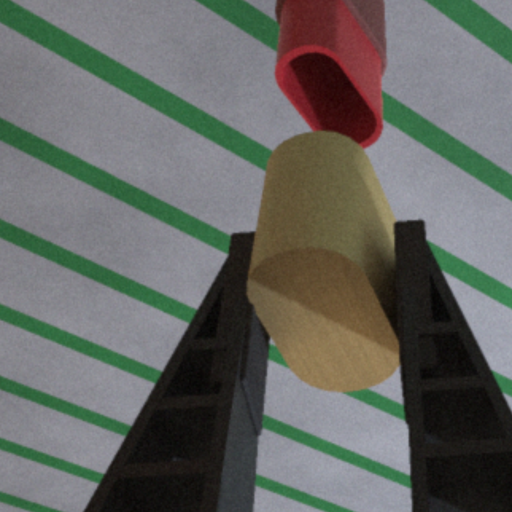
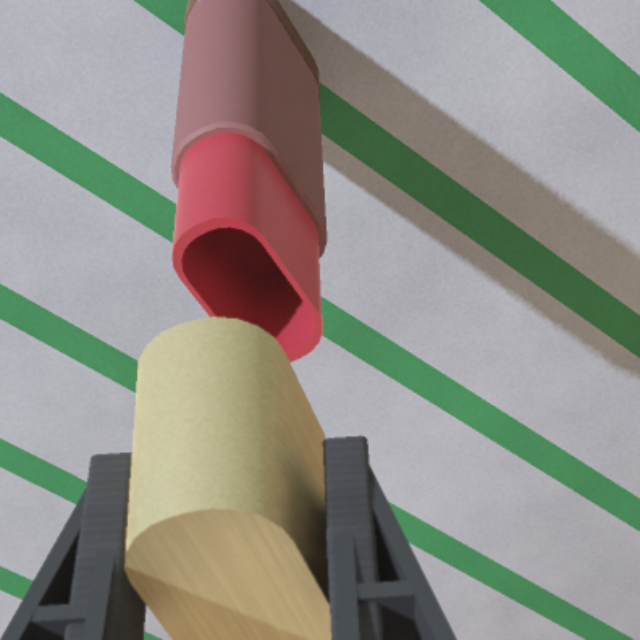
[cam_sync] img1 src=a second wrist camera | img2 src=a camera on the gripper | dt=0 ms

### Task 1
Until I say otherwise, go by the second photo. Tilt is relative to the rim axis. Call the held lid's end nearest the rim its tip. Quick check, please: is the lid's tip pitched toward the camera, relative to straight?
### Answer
Yes

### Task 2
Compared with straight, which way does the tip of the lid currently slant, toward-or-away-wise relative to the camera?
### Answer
Toward the camera

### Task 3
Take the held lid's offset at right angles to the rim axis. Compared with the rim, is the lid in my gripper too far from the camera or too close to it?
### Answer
It's too close to the camera.

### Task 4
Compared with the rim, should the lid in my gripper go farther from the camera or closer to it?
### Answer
It should go farther from the camera.

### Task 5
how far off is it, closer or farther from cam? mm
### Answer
closer, 2 mm

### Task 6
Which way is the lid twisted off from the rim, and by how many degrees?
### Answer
Clockwise, 11°

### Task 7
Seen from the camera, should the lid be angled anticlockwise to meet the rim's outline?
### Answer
Yes

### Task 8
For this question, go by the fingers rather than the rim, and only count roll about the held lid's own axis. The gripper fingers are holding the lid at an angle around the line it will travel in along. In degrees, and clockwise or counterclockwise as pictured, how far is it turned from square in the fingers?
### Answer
15 degrees, counterclockwise

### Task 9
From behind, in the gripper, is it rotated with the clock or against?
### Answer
against

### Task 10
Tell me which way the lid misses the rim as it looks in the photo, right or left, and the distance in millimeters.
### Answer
Left, 1 millimeter

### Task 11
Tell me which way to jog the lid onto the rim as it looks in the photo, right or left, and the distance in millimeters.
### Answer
Right, 1 millimeter

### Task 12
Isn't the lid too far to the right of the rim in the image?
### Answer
No
